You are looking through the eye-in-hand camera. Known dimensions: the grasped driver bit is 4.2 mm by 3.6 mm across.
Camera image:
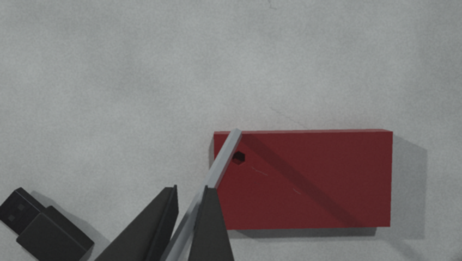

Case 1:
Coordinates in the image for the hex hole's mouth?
(238, 158)

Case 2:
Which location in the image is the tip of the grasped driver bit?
(236, 133)

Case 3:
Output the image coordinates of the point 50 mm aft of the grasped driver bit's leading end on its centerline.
(187, 227)

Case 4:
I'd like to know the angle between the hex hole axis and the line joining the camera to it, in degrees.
10°

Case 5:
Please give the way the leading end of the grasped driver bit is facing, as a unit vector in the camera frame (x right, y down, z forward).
[0.23, -0.42, 0.88]

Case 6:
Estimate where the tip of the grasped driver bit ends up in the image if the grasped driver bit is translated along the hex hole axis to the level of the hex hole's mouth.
(236, 132)

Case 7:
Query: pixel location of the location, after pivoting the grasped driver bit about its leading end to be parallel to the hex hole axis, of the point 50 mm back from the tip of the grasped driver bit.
(244, 158)

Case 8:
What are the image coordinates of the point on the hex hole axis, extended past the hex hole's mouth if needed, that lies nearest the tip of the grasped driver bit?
(238, 159)

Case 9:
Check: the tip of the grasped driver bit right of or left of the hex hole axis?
left

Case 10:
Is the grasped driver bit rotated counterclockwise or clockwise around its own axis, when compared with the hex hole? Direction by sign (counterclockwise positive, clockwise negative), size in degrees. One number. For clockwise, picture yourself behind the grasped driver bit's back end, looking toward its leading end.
-1

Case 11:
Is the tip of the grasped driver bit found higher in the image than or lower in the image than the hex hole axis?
higher

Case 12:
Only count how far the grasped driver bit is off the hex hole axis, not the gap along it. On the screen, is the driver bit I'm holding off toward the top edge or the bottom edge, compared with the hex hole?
top

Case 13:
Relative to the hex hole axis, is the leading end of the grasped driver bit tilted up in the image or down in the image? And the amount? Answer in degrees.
up, 19°

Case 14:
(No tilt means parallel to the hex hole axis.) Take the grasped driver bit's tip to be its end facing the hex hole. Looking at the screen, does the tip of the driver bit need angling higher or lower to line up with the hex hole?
Lower

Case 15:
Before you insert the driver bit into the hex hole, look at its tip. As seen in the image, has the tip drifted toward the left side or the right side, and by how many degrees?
The right side, 14 degrees

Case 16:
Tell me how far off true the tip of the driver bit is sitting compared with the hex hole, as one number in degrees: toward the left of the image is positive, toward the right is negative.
-14°
